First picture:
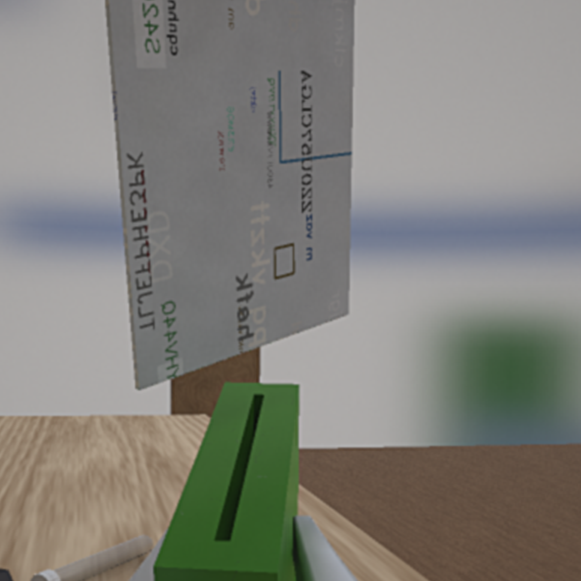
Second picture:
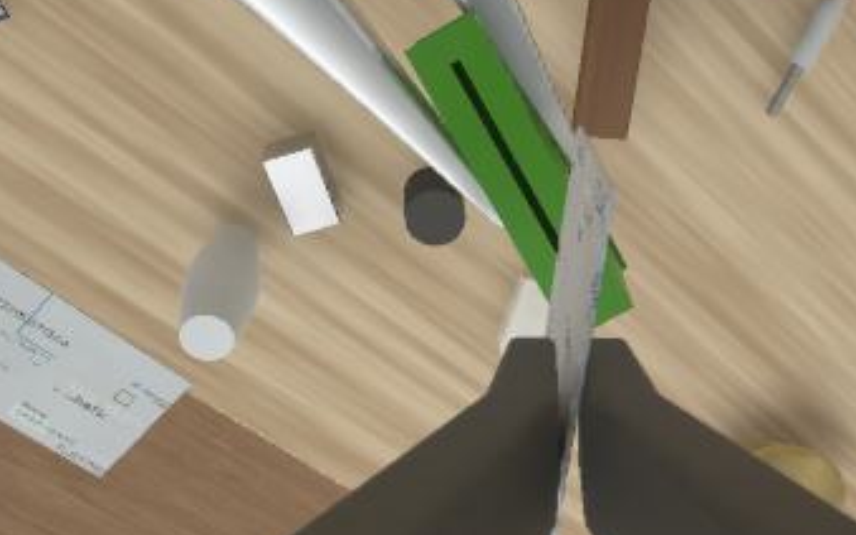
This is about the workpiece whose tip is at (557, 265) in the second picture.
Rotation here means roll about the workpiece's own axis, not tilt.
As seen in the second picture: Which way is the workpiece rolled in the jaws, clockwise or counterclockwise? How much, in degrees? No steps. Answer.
Clockwise, 8 degrees
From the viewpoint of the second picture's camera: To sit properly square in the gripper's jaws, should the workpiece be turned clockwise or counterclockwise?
Counterclockwise
